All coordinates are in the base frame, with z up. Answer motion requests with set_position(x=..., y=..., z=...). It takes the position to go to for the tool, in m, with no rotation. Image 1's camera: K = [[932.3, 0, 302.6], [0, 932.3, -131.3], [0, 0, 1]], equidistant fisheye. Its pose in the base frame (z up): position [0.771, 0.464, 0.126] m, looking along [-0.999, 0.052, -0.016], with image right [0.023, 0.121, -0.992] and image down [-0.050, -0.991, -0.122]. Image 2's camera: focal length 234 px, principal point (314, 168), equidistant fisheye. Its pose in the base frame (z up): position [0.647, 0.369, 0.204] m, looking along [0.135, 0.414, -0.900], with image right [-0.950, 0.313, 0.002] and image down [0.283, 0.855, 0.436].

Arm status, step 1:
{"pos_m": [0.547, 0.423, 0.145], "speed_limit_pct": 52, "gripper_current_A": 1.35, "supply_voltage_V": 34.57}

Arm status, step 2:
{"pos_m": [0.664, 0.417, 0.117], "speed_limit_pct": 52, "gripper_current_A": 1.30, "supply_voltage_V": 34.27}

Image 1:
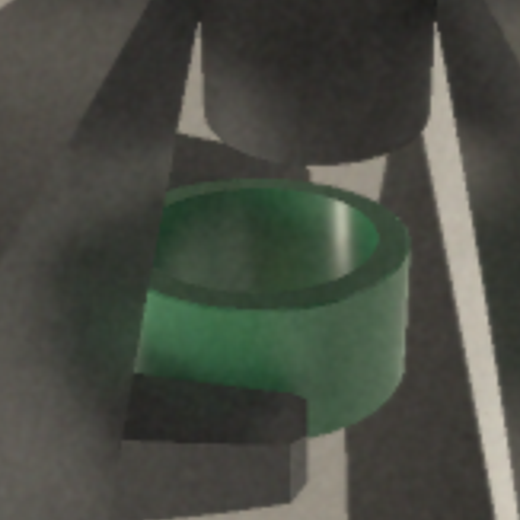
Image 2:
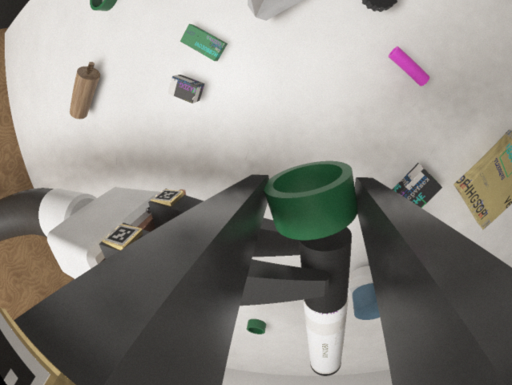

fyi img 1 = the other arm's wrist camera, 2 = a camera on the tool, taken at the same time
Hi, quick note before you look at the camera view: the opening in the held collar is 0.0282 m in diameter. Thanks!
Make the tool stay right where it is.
set_position(x=0.664, y=0.417, z=0.117)
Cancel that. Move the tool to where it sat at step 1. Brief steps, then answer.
Now at [0.664, 0.417, 0.117]
Move by [-0.117, 0.006, 0.028]
x: 0.664 - 0.117 = 0.547
y: 0.417 + 0.006 = 0.423
z: 0.117 + 0.028 = 0.145
So: set_position(x=0.547, y=0.423, z=0.145)
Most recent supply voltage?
34.27 V
